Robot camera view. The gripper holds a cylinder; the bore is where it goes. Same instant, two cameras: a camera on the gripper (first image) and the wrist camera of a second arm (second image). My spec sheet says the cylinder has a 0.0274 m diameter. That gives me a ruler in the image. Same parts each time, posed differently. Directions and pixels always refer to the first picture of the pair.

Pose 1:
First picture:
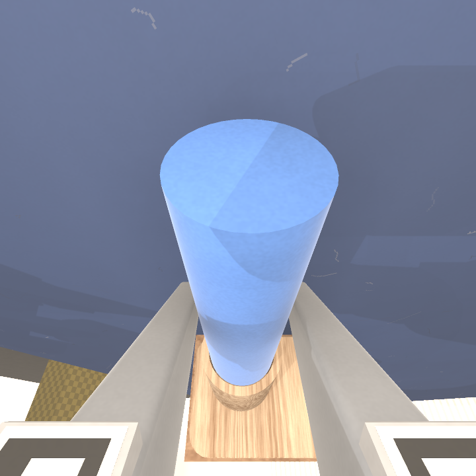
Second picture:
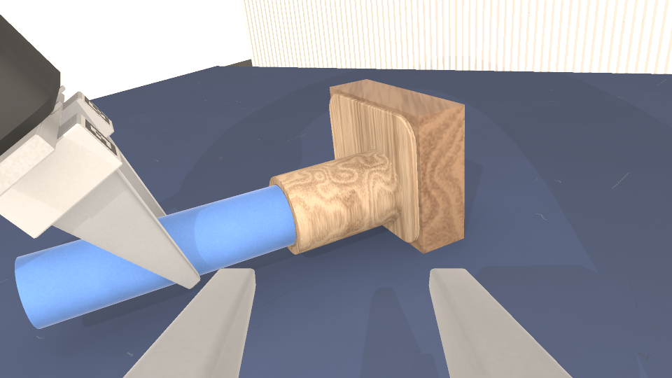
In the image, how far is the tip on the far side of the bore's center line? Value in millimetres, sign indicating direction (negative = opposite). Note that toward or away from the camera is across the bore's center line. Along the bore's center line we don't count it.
-1
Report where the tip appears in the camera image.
(241, 351)
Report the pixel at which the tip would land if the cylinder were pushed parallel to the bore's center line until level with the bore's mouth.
(241, 351)

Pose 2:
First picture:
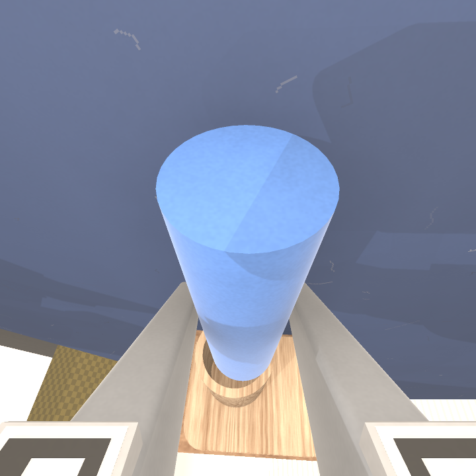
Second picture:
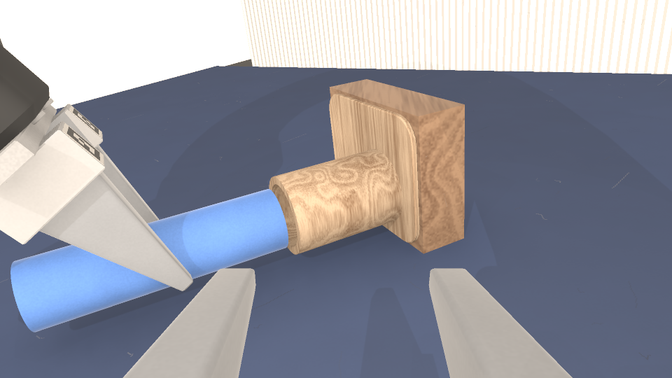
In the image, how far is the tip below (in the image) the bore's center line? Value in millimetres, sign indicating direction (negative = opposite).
-2
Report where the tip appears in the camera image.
(242, 346)
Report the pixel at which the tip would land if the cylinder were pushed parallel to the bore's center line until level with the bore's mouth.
(242, 348)

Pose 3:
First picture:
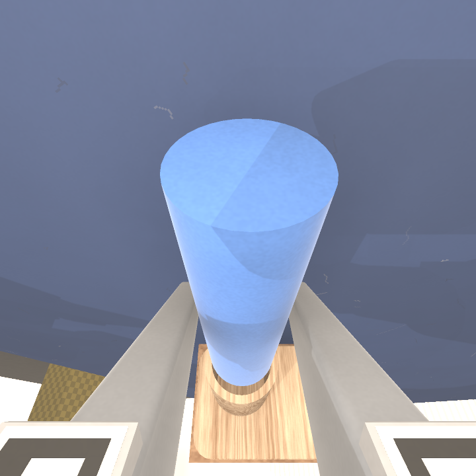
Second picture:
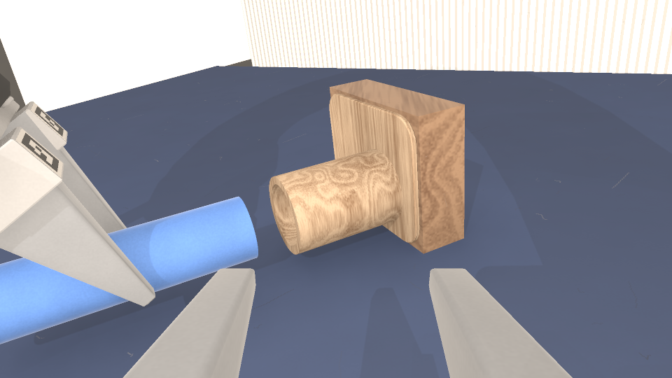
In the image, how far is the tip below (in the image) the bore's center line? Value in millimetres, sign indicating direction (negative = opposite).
0
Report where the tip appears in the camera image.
(241, 351)
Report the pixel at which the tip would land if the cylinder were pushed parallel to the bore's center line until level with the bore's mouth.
(241, 361)
